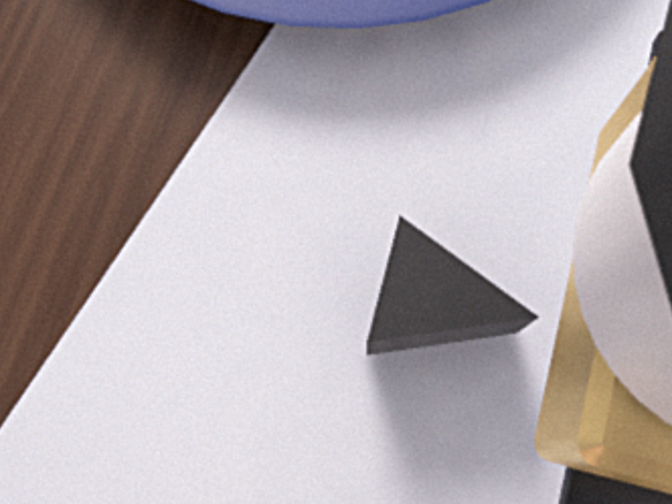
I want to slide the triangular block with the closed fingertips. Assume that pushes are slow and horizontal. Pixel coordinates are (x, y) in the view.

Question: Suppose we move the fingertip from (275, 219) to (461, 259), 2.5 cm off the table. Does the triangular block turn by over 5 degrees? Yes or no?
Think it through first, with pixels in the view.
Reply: In the view, it goes mostly right.
The center of mass is at (430, 301). Projected to the push's height, it's at (432, 295).
The push's line passes above the center of mass.
Pushing right, above the center of mass, turns it clockwise.
Answer: Yes
